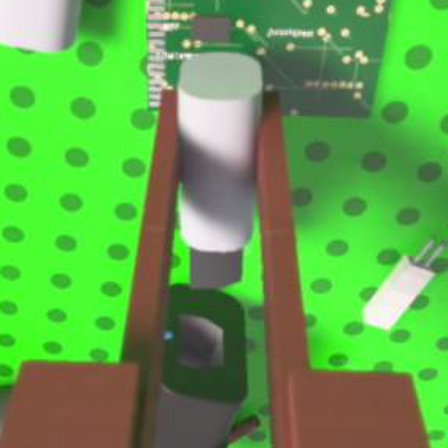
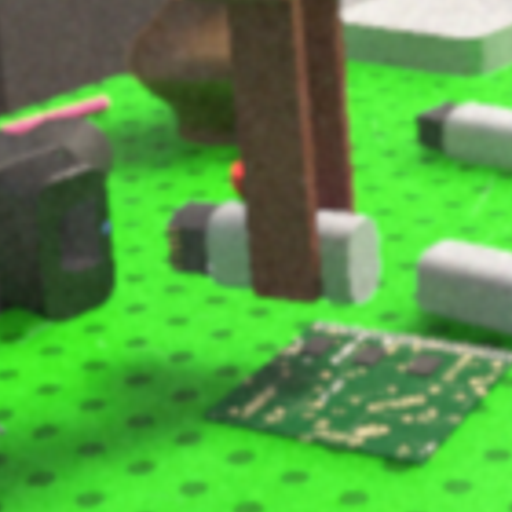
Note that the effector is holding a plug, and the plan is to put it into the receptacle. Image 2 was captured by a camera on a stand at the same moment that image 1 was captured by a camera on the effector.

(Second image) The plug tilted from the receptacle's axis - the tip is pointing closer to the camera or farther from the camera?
closer
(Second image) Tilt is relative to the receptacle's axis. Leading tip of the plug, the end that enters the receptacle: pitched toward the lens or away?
Toward the lens
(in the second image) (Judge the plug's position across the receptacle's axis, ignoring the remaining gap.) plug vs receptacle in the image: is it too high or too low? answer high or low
high
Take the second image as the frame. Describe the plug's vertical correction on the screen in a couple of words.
Move it down
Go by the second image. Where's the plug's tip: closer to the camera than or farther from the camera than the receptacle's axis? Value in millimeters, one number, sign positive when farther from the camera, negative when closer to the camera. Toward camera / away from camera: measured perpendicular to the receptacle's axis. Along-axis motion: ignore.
+2.1
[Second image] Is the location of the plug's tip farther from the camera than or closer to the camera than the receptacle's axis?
farther
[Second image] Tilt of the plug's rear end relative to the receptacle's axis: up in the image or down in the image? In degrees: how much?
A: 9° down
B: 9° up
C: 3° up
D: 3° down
B
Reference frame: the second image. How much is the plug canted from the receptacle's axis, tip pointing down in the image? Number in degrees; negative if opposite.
+9
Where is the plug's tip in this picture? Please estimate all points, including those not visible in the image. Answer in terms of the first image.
(216, 263)
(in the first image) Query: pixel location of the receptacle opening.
(200, 342)
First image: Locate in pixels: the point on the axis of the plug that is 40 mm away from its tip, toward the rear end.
(219, 117)
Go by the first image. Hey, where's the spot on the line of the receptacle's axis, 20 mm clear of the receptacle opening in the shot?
(222, 290)
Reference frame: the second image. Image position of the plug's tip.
(179, 240)
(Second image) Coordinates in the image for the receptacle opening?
(79, 238)
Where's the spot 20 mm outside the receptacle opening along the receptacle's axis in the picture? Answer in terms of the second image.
(130, 254)
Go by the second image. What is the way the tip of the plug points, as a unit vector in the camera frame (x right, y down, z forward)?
[-0.87, -0.03, 0.49]
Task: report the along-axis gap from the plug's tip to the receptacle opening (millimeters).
32.7 mm
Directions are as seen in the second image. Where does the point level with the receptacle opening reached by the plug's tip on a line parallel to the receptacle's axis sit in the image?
(93, 214)
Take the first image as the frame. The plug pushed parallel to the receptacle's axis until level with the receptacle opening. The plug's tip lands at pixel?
(180, 352)
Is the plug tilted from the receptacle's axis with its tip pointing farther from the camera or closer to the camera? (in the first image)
farther
